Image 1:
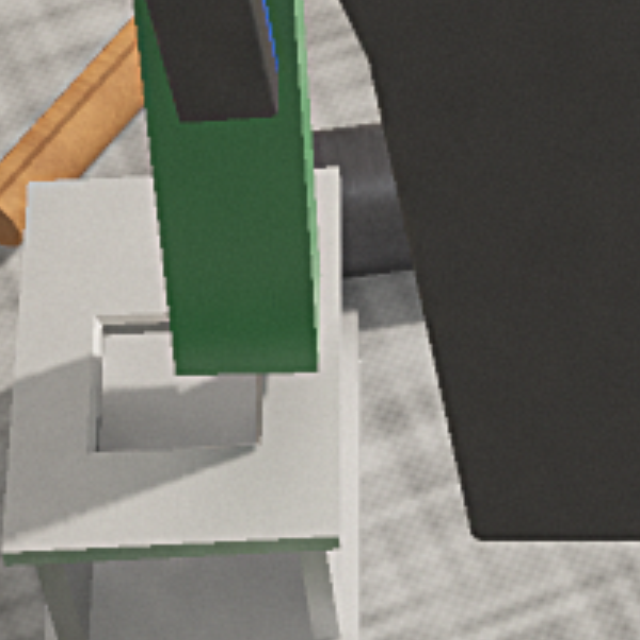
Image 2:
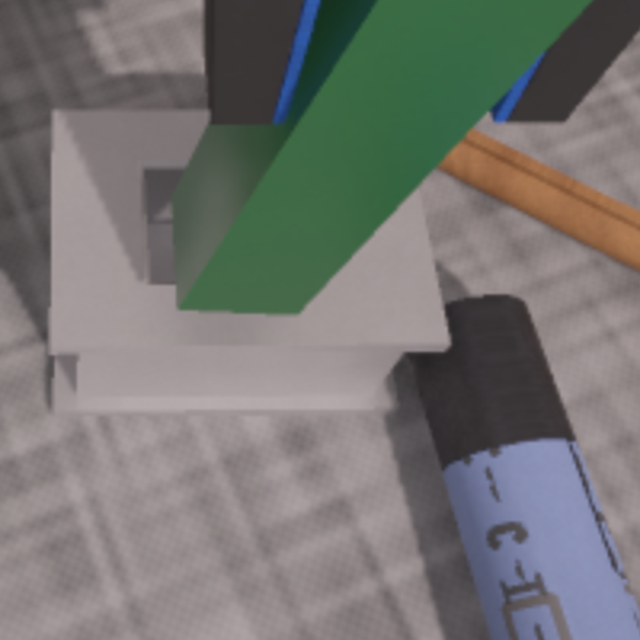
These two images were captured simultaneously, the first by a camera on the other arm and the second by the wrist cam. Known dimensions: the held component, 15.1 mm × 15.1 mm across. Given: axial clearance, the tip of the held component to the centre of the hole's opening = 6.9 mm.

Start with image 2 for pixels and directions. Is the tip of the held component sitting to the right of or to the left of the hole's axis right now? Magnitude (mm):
right, 3.8 mm
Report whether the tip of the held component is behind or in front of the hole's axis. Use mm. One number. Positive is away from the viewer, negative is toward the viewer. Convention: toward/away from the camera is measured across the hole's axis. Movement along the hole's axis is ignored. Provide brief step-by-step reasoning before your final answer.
Image 2: bottom at [231, 256], hole at [210, 220]
Image 1: bottom at [249, 328], hole at [176, 379]
Let g be the gap along the axis, d the offset away from image 2's camera, and s the offset to the right in image 2
s ≈ 3.8 mm
In image 2 it looks -3.8 mm out along the axis: 0.47 g + 0.88 d - 0.02 s = -3.8
In image 1 it looks 8.7 mm across the axis (right is positive): -0.88 d + 0.48 s = 8.7
Solving: g = 6.7 mm, d = -7.8 mm
Answer: -7.8
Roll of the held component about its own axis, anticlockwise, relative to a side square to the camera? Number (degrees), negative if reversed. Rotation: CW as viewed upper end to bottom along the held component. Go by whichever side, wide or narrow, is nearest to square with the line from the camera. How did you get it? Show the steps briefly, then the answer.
Across its bottom, its midline runs from [177, 253] to [284, 259]
Square to the camera, that would run from [186, 224] to [278, 289]
So it's rolled about 36° anticlockwise
Answer: 36
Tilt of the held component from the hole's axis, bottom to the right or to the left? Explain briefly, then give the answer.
Bottom at [231, 256]
50 mm back along its center line: [387, 31]
If it were straight, that would be at [302, 8]
The difference has a component of 88.4 px to the right
At about 11.84 px/mm, that's 88.4 / 11.84 = 7.5 mm
Its upper end leans asin(7.5 / 50) = 9° that way, so its bottom points to the left
Answer: left
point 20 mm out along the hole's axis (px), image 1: [151, 265]
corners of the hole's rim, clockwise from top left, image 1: [100, 321], [256, 313], [254, 440], [93, 448]
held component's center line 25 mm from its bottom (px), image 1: [234, 153]
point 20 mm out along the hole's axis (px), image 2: [228, 143]
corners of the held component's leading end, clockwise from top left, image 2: [174, 203], [279, 209], [290, 312], [180, 307]
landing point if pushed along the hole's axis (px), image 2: [225, 279]
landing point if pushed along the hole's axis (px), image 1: [256, 366]
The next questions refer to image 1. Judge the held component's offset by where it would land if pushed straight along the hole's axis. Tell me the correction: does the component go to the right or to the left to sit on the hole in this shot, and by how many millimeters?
To the left, 8.7 millimeters
